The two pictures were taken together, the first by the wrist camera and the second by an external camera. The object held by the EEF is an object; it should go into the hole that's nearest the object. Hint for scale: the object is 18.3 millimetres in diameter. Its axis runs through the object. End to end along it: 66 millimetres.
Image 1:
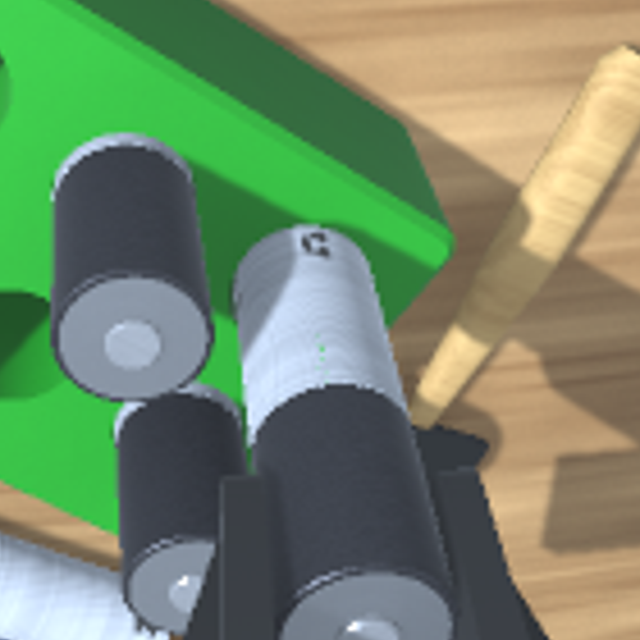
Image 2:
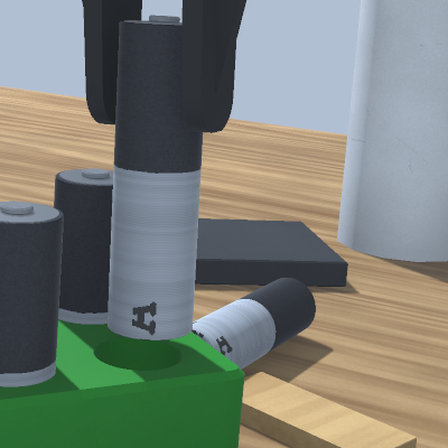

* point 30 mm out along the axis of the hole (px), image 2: (147, 216)
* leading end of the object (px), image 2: (149, 327)
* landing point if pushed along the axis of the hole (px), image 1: (297, 266)
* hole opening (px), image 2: (137, 353)

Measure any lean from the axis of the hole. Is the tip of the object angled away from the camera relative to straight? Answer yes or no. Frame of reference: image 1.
yes
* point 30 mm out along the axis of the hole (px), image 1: (329, 431)
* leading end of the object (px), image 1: (302, 284)
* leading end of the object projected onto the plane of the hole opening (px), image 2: (148, 347)

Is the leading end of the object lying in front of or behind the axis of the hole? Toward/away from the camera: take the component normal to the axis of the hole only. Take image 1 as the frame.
in front

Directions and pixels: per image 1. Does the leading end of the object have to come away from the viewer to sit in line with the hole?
yes

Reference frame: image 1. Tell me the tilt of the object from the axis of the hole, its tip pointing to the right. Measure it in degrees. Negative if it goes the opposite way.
+2

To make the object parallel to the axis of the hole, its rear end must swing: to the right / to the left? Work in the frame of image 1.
right
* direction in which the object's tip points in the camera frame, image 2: [-0.05, 0.99, 0.16]
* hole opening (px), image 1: (296, 294)
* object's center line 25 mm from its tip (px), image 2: (155, 213)
